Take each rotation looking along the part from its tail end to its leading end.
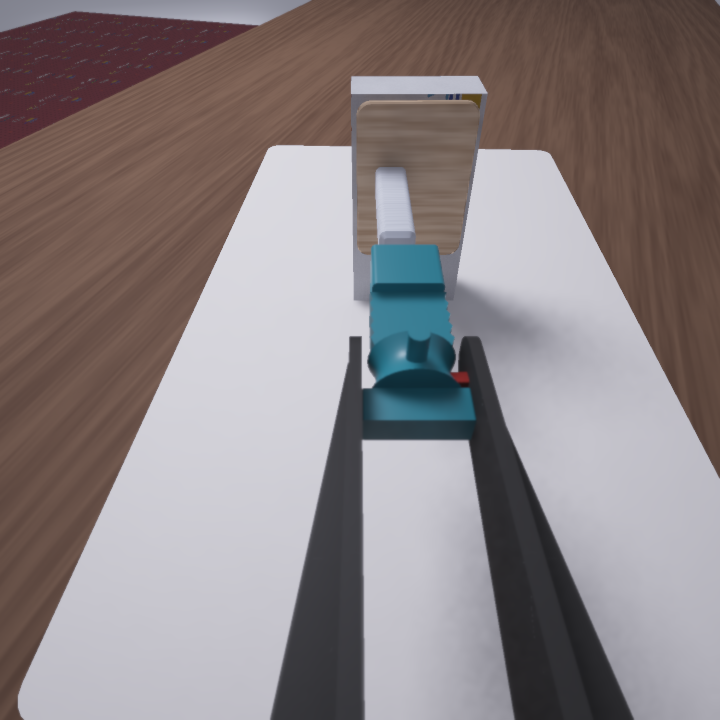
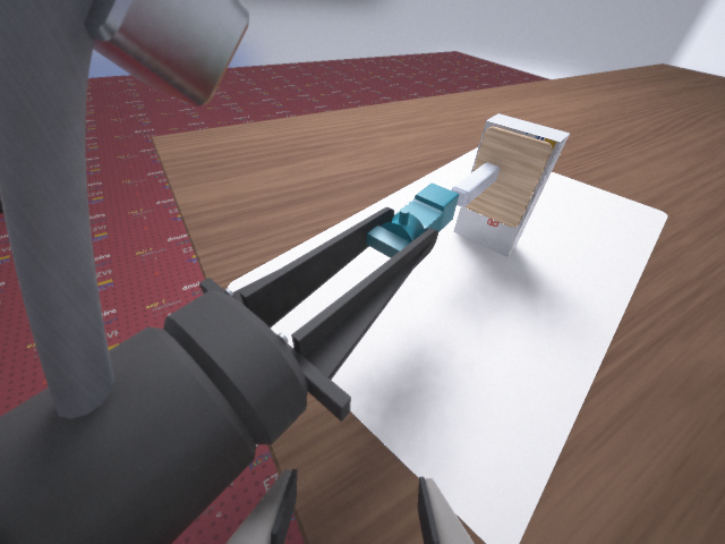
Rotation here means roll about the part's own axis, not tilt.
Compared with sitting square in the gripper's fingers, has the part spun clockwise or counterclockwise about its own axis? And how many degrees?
0°
